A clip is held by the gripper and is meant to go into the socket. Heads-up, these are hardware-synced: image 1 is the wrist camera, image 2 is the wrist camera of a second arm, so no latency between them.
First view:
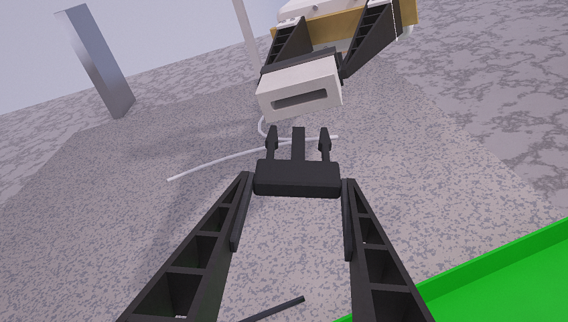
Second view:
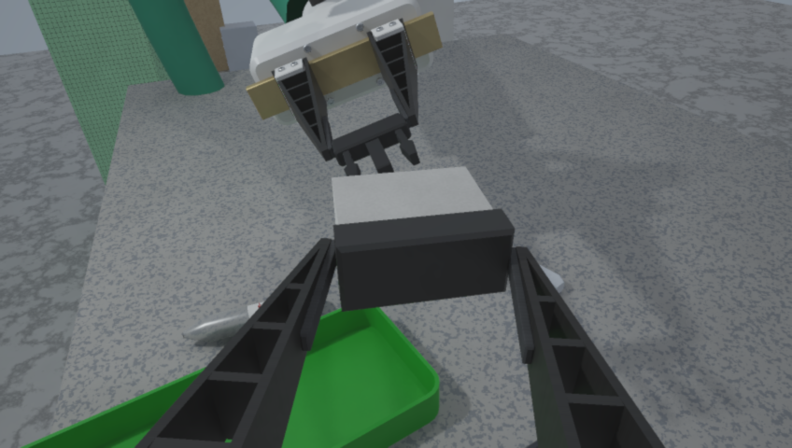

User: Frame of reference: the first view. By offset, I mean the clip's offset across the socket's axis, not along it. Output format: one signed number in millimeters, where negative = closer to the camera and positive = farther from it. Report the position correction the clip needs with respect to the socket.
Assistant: -4
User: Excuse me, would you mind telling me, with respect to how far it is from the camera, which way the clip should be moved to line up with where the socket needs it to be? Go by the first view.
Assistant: Nearer the camera
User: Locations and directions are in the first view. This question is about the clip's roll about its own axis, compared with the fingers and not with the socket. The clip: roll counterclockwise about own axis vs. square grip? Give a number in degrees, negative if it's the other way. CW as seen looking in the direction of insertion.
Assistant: 0
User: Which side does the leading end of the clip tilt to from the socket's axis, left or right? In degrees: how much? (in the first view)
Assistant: left, 3°
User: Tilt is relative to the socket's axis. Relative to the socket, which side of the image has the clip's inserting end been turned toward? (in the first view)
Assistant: Left
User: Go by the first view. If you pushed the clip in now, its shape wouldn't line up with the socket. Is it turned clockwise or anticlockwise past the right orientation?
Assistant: It's turned clockwise past it.
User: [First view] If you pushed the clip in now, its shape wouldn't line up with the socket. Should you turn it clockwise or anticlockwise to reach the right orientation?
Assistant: Turn it anticlockwise.
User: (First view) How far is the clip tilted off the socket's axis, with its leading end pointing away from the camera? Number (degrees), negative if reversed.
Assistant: -2
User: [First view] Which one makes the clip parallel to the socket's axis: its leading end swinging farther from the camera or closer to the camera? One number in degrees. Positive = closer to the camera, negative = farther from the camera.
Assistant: -2
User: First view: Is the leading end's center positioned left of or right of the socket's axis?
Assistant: right
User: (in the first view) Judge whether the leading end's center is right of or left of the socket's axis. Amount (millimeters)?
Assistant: right, 2 mm
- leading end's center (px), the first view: (298, 130)
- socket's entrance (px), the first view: (298, 99)
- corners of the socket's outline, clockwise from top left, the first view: (269, 102), (325, 87), (328, 97), (273, 111)
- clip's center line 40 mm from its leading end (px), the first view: (297, 184)
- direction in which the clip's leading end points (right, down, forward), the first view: [0.04, -0.60, 0.80]
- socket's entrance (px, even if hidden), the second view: (399, 196)
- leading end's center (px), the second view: (385, 171)
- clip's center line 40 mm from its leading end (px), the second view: (369, 136)
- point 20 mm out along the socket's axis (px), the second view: (389, 170)
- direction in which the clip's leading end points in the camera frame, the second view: [0.21, 0.49, -0.85]
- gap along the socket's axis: 27 mm
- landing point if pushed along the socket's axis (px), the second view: (398, 207)
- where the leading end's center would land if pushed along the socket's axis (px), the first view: (301, 106)
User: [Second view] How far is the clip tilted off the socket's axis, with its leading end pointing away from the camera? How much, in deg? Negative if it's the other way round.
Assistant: -3
